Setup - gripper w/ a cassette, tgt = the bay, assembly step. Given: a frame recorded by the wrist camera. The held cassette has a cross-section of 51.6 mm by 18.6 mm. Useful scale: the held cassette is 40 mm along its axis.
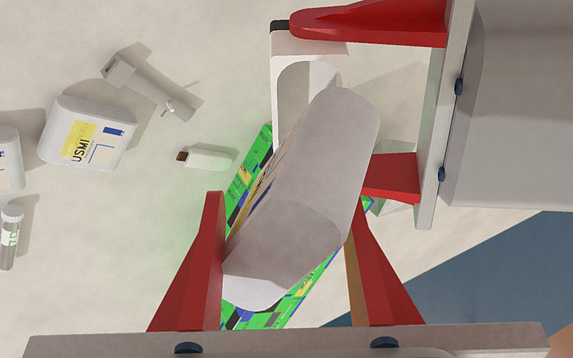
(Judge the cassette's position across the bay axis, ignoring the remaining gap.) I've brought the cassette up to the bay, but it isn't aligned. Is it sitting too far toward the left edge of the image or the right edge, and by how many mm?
The right edge, 1 mm

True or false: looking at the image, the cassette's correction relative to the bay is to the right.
False

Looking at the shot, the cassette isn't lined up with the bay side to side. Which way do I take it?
Left

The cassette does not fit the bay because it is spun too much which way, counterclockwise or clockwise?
clockwise

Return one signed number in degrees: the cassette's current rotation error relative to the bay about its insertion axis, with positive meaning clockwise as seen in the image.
28

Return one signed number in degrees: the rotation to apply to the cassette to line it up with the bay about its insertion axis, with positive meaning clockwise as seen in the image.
-28

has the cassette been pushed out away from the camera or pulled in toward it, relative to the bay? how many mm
pulled in toward the camera, 7 mm

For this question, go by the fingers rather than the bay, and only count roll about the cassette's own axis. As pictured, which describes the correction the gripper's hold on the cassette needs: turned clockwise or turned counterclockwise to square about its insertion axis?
It needs to be turned counterclockwise.

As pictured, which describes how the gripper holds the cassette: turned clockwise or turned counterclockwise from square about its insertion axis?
It's held turned clockwise from square.

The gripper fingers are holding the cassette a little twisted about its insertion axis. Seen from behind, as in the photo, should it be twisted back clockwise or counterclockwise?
Counterclockwise

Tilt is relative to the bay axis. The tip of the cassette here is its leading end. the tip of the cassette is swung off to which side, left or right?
right

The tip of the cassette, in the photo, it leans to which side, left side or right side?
right

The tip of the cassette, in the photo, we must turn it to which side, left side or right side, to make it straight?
left
